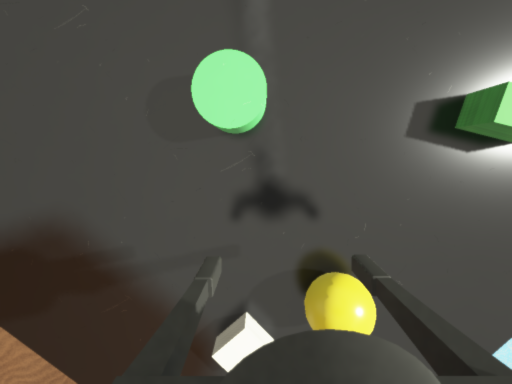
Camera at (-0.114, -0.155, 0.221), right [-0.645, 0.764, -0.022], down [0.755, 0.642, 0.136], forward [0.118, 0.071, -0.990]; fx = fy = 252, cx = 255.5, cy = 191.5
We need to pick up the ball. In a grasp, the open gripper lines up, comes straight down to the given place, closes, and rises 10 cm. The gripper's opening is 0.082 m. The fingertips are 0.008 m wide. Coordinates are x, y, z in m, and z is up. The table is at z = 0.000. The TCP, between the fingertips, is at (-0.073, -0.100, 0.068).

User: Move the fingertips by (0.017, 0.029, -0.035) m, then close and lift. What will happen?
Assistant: A finger hits the ball on the way in.

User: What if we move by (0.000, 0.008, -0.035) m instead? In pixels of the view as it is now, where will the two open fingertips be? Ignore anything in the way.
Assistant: (236, 251) and (343, 250)

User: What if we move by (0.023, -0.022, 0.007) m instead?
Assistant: (169, 273) and (303, 272)
